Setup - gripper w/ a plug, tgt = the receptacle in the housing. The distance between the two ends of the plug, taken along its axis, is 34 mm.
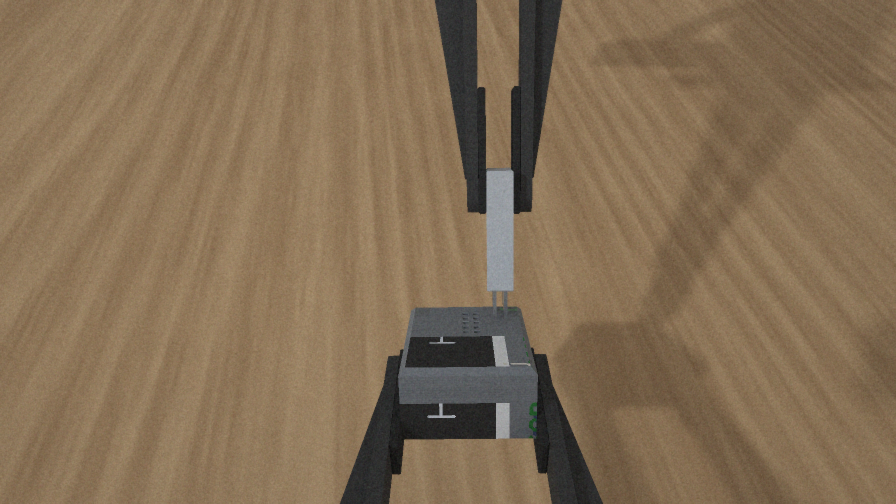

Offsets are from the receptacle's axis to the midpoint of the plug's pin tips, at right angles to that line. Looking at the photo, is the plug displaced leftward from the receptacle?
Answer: No
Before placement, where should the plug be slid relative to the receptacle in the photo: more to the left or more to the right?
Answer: It should be slid more to the left.
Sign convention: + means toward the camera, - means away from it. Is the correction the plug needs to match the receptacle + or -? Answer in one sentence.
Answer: The correction is +.
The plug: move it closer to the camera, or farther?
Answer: Closer
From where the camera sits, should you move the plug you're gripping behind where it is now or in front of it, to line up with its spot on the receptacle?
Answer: In front
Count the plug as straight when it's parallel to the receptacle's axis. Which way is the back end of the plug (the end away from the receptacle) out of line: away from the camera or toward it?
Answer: Away from the camera
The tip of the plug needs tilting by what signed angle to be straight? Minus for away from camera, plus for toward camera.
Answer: -6°
